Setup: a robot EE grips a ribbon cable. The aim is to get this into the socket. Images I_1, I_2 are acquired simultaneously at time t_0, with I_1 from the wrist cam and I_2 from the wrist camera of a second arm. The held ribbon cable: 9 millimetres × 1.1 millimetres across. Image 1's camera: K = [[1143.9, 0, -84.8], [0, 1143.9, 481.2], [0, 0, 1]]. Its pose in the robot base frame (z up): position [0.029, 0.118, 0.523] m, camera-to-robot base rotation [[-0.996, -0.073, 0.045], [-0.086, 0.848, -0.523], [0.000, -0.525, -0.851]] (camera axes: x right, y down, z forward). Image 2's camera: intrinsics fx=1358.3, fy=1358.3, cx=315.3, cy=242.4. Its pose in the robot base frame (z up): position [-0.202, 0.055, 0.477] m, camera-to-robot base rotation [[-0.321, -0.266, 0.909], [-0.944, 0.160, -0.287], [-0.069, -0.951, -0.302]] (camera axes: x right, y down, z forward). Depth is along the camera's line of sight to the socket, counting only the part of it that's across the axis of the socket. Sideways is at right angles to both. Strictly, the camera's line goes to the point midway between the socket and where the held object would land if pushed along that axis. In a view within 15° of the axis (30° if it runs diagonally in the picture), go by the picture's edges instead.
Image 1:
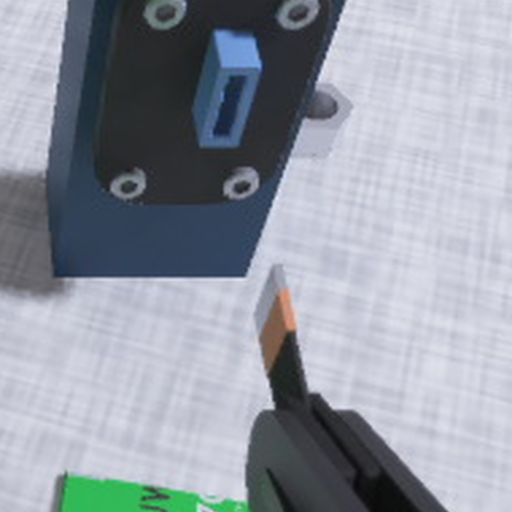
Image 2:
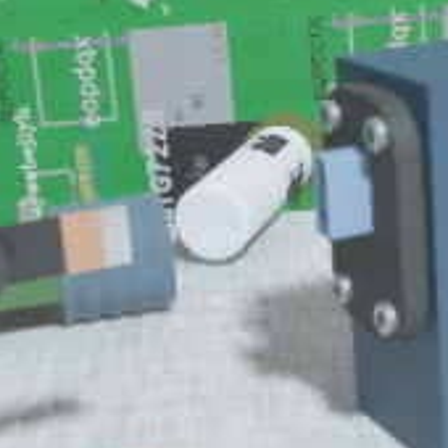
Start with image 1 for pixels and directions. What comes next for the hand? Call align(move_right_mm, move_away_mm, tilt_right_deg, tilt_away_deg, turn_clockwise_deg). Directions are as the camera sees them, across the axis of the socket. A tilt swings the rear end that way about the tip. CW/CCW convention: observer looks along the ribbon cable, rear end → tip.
align(0.0, 0.0, 0, 0, 0)
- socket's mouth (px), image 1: (229, 108)
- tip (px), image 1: (267, 289)
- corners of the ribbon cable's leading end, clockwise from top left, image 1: (272, 263), (282, 263), (262, 313), (253, 313)
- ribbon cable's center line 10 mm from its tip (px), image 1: (281, 355)
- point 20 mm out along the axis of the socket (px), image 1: (252, 216)
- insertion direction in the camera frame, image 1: [0.00, -0.85, 0.53]
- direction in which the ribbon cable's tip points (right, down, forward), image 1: [0.00, -0.85, 0.53]
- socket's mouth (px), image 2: (321, 197)
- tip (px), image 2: (128, 233)
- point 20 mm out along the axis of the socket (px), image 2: (203, 219)
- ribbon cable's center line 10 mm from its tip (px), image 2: (63, 245)
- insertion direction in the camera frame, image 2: [0.91, -0.18, 0.36]
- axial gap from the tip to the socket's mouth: 32 mm
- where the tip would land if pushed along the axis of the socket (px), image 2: (321, 197)
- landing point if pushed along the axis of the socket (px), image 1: (229, 108)
